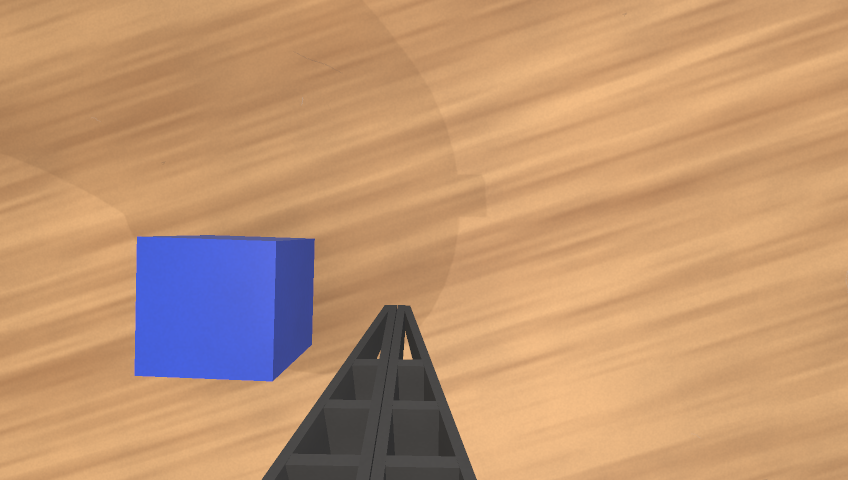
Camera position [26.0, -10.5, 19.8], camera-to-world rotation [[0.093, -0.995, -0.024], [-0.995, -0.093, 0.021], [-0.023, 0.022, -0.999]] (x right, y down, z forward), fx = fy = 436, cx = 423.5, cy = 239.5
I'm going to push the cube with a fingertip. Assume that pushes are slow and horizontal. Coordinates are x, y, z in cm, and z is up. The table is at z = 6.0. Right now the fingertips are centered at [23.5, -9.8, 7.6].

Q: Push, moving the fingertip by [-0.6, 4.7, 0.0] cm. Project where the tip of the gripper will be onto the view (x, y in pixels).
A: [231, 317]

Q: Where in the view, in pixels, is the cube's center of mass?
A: [236, 298]

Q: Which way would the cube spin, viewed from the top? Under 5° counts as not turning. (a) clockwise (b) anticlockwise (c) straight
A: a
